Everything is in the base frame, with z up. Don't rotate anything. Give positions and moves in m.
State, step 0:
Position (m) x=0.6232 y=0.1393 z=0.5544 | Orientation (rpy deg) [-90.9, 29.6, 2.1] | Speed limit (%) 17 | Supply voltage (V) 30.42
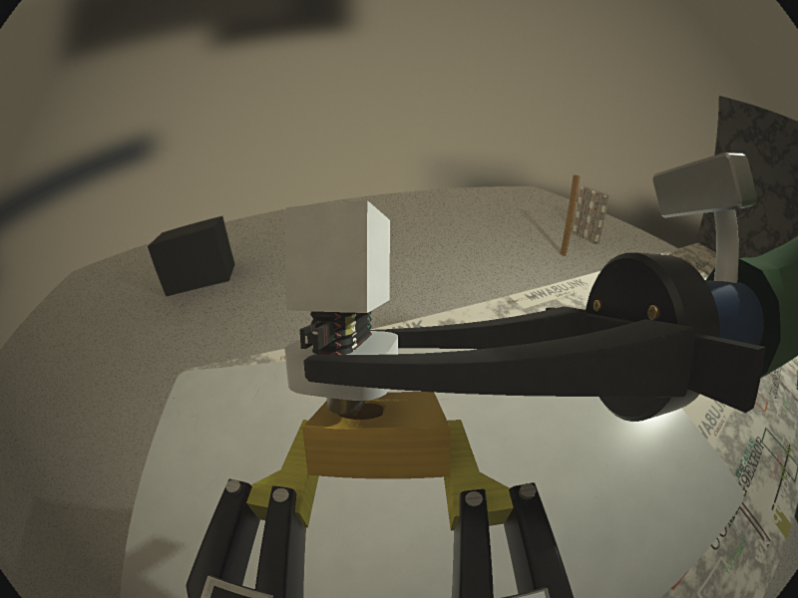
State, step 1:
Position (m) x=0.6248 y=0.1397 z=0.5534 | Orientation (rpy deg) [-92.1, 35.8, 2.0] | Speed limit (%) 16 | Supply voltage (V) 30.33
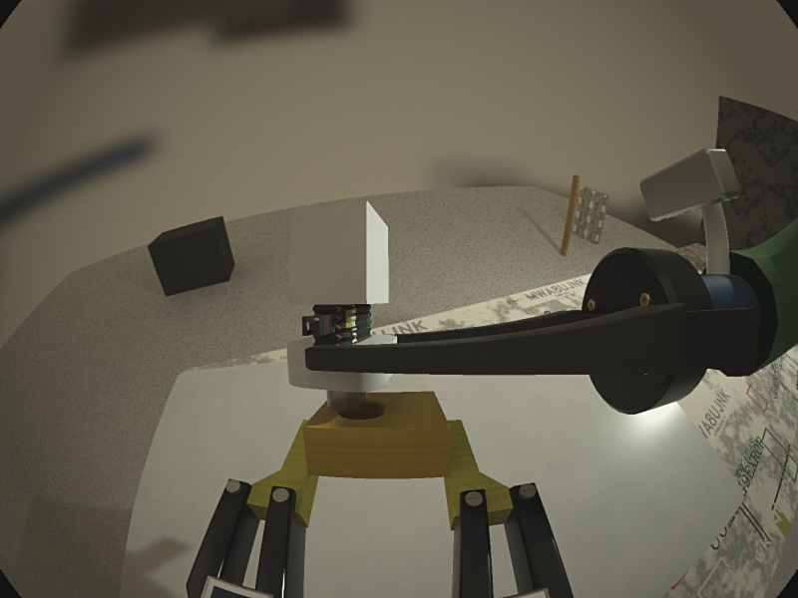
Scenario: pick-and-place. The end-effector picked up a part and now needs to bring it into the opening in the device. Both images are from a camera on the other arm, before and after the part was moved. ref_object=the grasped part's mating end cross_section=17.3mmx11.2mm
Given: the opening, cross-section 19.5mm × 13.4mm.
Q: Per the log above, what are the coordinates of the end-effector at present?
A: x=0.6248 y=0.1397 z=0.5534

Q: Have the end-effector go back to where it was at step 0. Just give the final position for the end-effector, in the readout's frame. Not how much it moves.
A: x=0.6232 y=0.1393 z=0.5544
